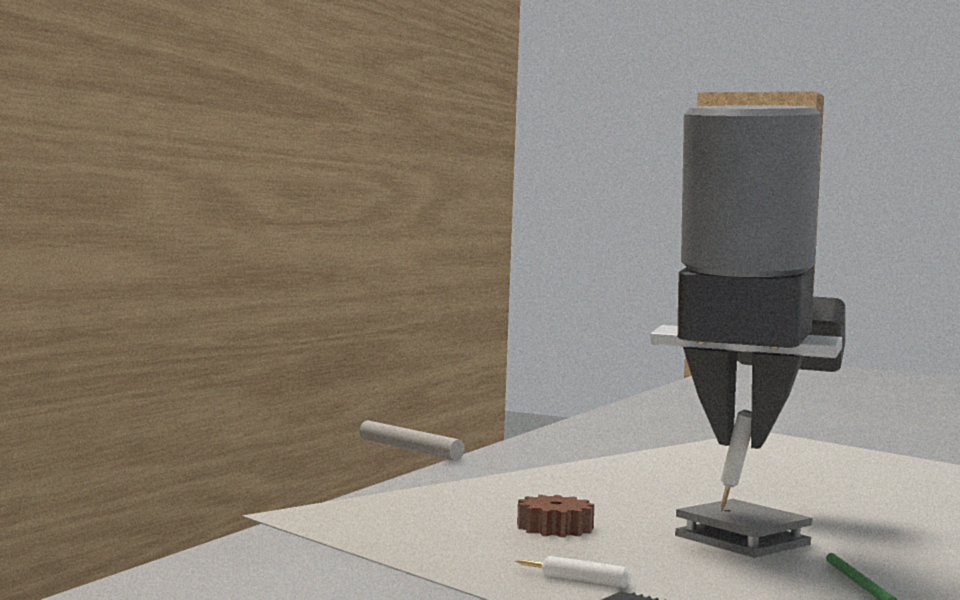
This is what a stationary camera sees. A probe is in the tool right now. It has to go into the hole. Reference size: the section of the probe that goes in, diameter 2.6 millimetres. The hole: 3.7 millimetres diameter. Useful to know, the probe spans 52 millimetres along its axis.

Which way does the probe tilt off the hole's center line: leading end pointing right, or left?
Left
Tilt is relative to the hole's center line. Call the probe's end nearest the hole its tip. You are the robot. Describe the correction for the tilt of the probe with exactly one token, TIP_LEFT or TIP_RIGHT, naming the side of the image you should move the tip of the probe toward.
TIP_RIGHT
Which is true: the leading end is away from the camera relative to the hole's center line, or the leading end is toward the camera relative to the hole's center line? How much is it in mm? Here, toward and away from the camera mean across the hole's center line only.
Hard to tell from this view: somewhere between 9.0 mm toward and 1.0 mm away. I'd look again from closer, or from another side.
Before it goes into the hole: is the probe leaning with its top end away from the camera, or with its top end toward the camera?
toward
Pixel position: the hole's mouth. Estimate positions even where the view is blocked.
[727, 510]
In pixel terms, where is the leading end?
[721, 511]
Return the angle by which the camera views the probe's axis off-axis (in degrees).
73°
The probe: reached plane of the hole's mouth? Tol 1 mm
Yes
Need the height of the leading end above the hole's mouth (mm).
0.2 mm
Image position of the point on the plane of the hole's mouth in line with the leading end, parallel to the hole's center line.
[721, 512]
